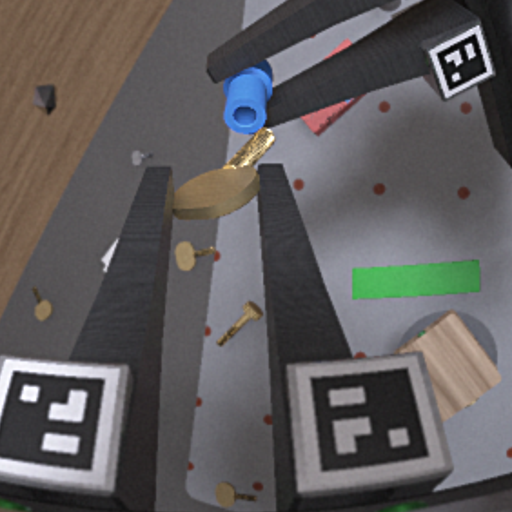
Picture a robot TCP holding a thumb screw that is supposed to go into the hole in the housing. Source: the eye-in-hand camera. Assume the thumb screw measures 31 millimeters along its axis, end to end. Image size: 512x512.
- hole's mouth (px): [244, 116]
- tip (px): [266, 136]
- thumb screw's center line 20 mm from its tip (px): [223, 183]
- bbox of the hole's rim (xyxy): [233, 106, 256, 126]
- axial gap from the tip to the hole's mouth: 3.6 mm
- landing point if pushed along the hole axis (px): [266, 128]
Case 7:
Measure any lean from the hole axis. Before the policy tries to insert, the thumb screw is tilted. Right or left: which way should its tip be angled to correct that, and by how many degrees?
Left, 25.9 degrees
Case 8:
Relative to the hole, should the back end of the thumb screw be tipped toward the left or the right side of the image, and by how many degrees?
Toward the right side, 25.9 degrees
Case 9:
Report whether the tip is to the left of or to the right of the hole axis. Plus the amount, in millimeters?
5.5 mm right
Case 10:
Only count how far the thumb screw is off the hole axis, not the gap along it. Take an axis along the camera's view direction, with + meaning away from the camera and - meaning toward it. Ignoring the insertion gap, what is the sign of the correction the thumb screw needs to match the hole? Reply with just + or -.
-
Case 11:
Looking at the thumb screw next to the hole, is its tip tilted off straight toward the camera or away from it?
Its tip is tilted off toward the camera.
